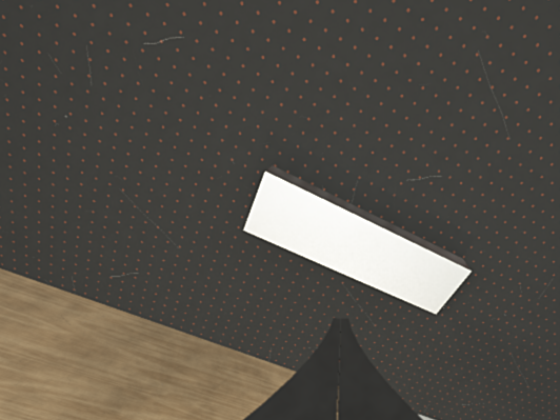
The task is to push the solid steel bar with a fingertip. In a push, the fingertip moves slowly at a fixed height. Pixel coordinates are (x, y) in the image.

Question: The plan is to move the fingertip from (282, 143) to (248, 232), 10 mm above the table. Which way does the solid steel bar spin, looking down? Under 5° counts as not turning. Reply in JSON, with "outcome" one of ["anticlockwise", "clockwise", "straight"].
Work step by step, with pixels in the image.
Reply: In the image, it goes mostly down.
The center of mass is at (360, 245).
The push's line passes left of the center of mass.
Pushing down, left of the center of mass, turns it counterclockwise.
Answer: {"outcome": "anticlockwise"}
